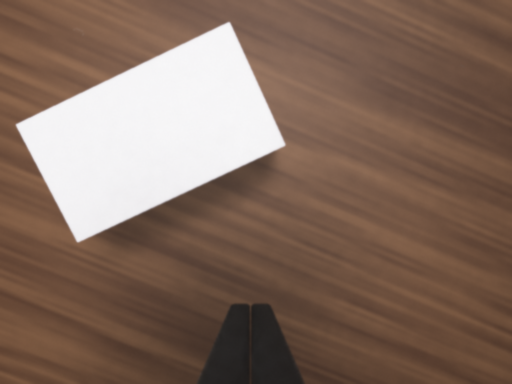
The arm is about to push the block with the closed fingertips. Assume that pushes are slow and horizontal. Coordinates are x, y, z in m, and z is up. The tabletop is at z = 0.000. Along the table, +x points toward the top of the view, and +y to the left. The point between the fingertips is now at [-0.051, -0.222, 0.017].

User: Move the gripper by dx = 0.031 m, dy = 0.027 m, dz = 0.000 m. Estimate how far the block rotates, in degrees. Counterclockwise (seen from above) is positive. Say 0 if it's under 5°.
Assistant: -21

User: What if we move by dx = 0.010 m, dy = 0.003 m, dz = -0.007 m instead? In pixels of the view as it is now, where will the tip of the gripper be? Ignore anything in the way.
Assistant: [237, 265]
